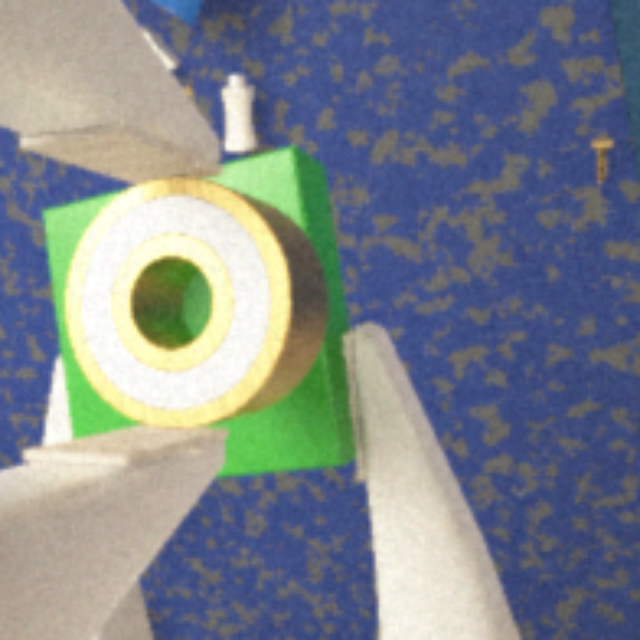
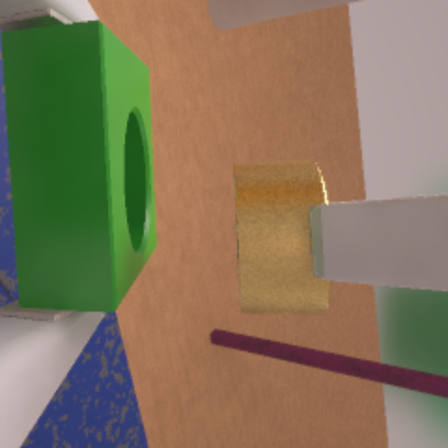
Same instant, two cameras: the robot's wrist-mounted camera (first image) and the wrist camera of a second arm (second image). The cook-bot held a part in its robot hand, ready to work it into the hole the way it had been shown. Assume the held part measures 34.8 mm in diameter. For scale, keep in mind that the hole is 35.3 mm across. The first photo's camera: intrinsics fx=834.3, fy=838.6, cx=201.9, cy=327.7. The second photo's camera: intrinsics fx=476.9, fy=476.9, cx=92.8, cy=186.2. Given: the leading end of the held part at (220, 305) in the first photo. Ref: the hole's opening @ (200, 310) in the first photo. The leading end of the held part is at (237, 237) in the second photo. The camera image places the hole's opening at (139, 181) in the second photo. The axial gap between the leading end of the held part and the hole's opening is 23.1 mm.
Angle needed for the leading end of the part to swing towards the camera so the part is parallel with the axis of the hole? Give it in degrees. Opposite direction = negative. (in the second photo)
0

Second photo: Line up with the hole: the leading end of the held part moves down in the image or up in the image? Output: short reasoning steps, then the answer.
Leading end at (237, 237), hole at (139, 181)
Gap along the axis ≈ 23.1 mm
Pushed straight in, it lands at (140, 237)
Its miss has a component of 55.9 px down in the image
Scale that way ≈ 4.01 px/mm
Offset = 55.9 / 4.01 = 13.9 mm
So: Up
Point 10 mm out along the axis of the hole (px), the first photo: (177, 308)
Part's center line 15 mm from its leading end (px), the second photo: (306, 236)
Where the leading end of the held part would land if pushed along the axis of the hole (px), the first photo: (270, 309)
